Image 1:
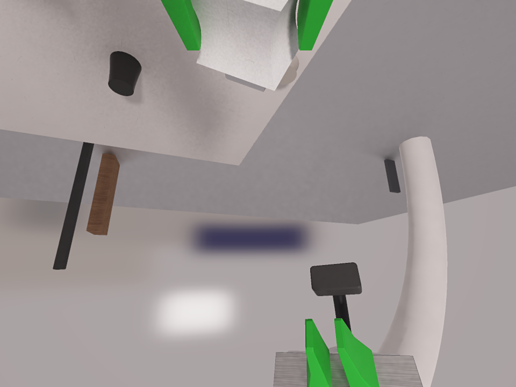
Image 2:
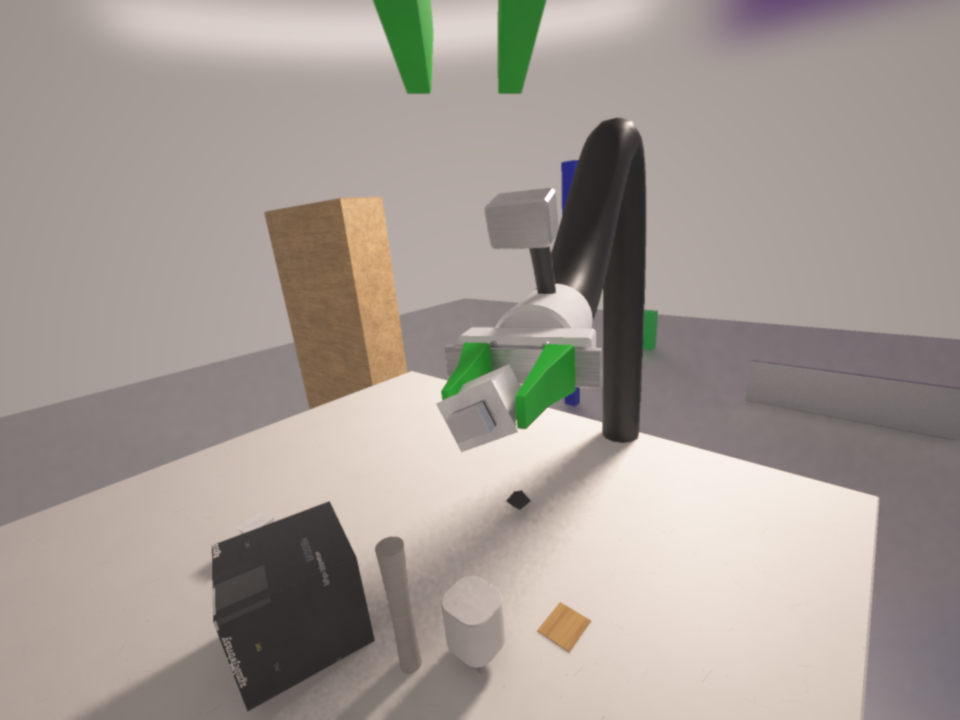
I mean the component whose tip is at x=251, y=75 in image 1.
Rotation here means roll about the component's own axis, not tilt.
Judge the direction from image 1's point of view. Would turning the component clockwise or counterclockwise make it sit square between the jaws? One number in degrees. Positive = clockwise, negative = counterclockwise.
-25

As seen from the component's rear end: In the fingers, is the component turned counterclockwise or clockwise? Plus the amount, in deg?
Clockwise, 25 degrees

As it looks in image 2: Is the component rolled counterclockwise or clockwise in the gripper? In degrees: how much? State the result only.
Counterclockwise, 25 degrees

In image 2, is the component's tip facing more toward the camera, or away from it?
Toward
